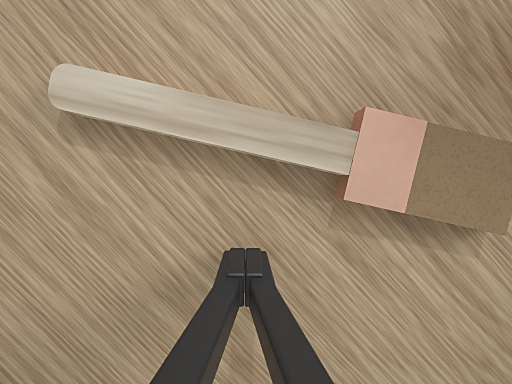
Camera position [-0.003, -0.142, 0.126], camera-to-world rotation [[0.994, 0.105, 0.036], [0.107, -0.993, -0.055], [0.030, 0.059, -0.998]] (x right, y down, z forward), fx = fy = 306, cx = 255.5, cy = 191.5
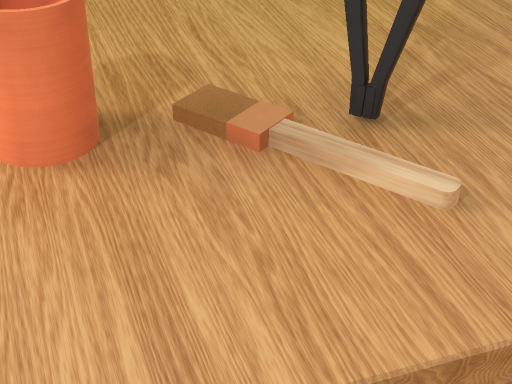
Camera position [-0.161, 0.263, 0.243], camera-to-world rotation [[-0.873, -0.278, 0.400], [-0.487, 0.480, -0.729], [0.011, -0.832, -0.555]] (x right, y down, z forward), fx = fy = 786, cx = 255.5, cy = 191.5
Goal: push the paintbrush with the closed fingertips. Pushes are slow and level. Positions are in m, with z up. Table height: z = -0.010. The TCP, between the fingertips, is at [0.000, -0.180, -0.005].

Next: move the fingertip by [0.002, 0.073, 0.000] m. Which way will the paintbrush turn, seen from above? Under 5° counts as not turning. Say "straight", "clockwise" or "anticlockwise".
clockwise
